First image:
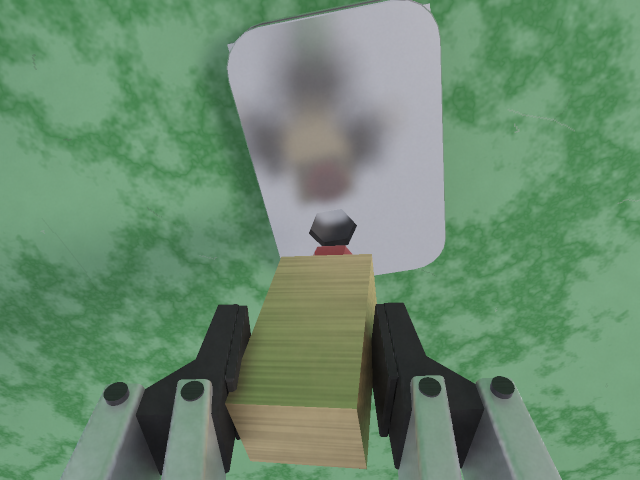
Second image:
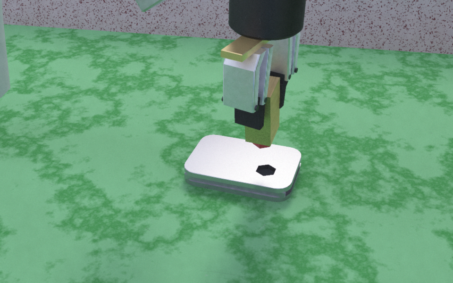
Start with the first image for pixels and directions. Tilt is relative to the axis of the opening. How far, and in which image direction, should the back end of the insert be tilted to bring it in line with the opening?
10° to the right

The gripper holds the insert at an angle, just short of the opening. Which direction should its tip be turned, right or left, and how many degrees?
Left, 10 degrees

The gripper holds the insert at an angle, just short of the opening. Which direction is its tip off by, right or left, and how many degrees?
Right, 10 degrees

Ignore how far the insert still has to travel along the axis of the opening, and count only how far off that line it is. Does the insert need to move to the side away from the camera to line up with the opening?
Yes

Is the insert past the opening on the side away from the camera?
No

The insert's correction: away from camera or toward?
Away from the camera.
